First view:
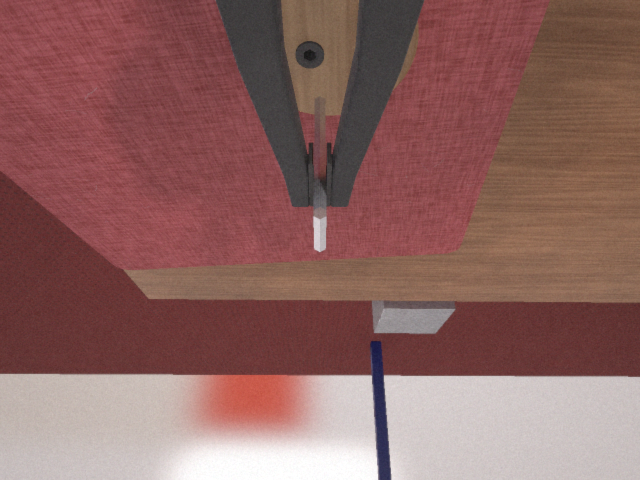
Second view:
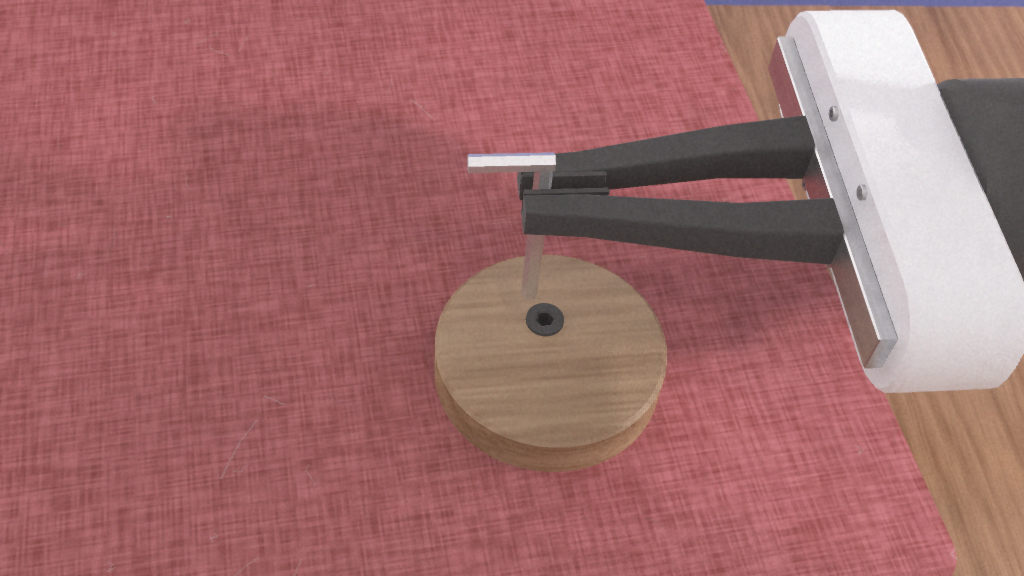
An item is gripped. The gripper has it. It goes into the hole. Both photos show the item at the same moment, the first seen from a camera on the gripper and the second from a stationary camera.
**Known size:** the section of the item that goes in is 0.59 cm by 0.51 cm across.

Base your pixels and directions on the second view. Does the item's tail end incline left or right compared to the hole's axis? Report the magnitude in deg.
0 deg
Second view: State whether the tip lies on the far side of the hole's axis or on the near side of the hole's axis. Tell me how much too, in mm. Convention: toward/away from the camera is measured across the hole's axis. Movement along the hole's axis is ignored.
6.5 mm to the near side
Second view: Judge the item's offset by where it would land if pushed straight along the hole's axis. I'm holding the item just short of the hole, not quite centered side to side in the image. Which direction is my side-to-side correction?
Rightward.
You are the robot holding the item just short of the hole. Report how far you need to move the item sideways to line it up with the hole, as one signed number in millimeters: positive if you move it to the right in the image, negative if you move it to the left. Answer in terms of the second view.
+6.9 mm
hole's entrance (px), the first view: (309, 56)
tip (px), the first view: (320, 100)
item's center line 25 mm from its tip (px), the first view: (320, 138)
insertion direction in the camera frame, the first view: [0.00, -0.86, 0.51]
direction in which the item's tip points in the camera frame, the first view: [0.00, -0.86, 0.51]
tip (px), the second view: (529, 294)
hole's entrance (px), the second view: (545, 318)
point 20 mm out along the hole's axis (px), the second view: (549, 285)
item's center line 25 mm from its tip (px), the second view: (534, 249)
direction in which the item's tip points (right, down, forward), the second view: [-0.06, 0.60, 0.80]
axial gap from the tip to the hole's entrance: 22.1 mm
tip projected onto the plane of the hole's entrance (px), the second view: (524, 330)
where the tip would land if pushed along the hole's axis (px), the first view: (320, 70)
